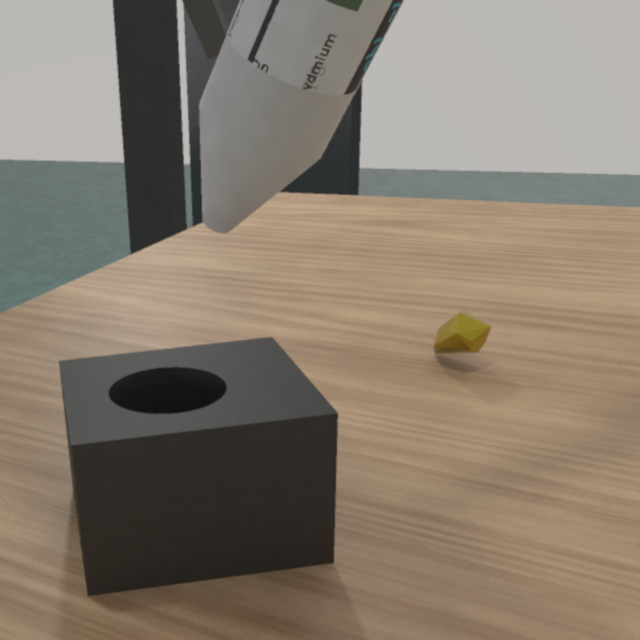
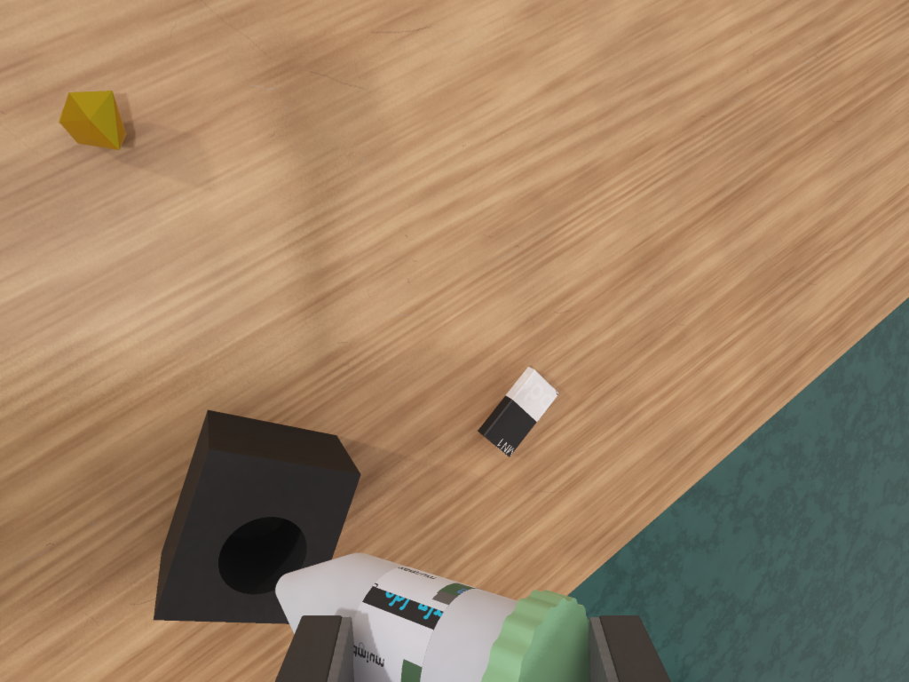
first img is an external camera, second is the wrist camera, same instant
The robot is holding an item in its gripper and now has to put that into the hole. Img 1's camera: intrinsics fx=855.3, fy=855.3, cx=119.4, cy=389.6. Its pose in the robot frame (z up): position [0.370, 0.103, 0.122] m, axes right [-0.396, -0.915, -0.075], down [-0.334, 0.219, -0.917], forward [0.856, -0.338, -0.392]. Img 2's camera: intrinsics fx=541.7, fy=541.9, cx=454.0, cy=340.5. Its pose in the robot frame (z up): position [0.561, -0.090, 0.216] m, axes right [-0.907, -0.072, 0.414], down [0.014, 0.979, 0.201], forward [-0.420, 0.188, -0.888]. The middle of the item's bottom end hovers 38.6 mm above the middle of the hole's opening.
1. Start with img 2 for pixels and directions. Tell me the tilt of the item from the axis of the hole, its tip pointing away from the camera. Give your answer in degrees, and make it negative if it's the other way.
7
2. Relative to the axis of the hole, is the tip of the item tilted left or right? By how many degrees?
29 degrees left
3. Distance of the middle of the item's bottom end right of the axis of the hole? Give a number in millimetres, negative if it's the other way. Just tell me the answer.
4.5
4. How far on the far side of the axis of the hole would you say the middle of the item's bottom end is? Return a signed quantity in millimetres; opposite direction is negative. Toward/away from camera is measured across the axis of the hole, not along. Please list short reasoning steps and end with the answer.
Img 2: tip at [286, 586], hole at [264, 555]
Img 1: tip at [216, 223], hole at [167, 389]
Let g be the gap along the axis, d the offset away from img 2's camera, and s the offset to the right in img 2
s ≈ 4.5 mm
In img 2 it looks 9.5 mm out along the axis: 0.54 g + 0.84 d - 0.02 s = 9.5
In img 1 it looks 37.1 mm out along the axis: 0.92 g - 0.23 d - 0.32 s = 37.1
Solving: g = 38.5 mm, d = -13.4 mm
Answer: -13.4
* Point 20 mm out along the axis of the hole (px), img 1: [162, 310]
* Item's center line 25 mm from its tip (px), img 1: [261, 127]
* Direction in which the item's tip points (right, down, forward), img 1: [-0.30, 0.68, 0.67]
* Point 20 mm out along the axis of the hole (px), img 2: [270, 591]
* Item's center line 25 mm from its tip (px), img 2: [347, 611]
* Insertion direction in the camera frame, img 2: [-0.41, -0.20, 0.89]
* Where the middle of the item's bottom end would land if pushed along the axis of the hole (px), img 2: [270, 517]
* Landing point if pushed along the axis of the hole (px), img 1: [221, 379]
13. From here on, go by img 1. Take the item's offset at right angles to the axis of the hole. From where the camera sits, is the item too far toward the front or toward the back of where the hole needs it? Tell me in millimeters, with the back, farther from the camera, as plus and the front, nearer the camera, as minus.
+4.5 mm
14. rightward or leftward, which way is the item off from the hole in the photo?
rightward
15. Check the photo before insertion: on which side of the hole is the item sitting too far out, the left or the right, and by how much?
The right, 13.3 mm
